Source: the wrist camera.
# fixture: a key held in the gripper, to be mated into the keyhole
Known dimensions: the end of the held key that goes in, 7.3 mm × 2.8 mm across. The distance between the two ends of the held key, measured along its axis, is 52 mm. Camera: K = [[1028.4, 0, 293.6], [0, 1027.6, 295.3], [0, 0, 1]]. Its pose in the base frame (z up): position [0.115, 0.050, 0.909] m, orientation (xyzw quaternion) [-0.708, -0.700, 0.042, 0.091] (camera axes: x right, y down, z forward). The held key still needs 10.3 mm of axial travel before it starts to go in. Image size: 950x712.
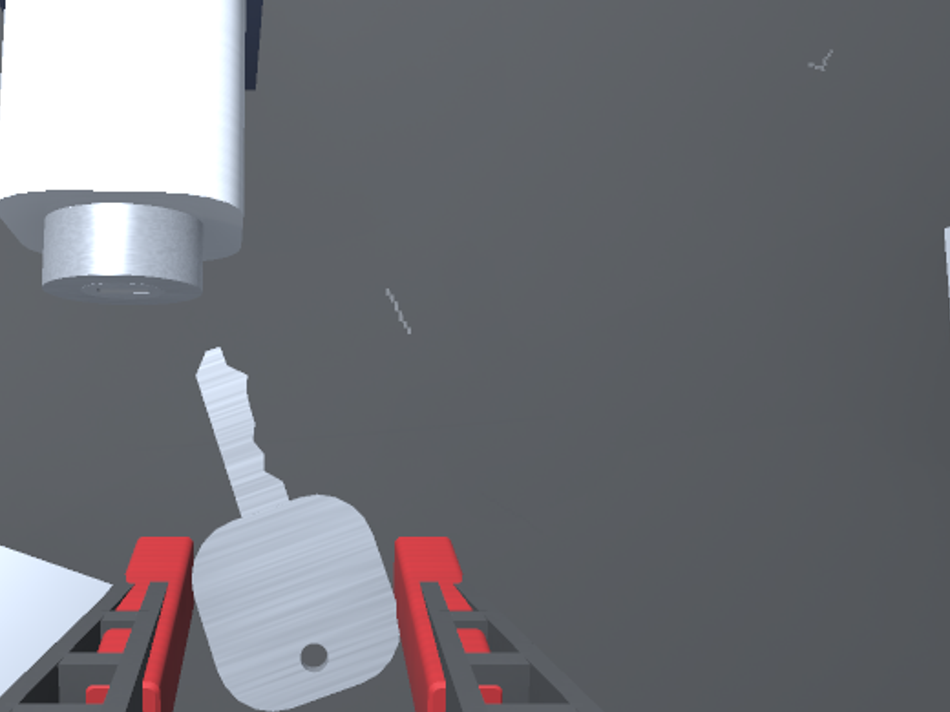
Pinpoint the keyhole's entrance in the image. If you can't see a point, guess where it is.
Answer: [123, 291]
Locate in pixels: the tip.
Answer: [213, 350]
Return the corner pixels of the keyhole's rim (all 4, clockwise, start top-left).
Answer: [96, 288], [147, 289], [149, 293], [99, 292]
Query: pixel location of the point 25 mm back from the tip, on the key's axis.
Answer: [266, 509]
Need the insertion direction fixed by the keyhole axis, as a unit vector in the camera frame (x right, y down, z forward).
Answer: [0.00, -0.98, 0.19]
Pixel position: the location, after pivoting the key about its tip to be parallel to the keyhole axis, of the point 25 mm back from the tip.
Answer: [211, 519]
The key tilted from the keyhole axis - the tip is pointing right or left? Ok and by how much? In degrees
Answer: 19° left
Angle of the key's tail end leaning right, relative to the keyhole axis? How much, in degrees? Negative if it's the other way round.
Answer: 19
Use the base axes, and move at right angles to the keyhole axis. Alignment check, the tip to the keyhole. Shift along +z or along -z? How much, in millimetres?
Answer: 6.9 mm -z
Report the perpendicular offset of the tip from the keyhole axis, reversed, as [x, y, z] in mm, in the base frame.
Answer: [-0.3, -14.5, -6.9]
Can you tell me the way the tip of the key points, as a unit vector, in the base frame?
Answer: [-0.95, -0.31, 0.00]
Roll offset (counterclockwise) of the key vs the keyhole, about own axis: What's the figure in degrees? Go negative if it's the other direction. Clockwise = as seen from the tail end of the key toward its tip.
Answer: 4
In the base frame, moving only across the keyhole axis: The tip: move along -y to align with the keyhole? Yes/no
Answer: Yes
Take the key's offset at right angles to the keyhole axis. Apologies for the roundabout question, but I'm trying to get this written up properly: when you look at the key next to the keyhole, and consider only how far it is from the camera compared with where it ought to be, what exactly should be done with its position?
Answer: Move it farther from the camera
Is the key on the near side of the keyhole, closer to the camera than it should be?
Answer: Yes
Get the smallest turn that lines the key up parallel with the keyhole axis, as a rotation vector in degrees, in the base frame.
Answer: [0, 0, -19]
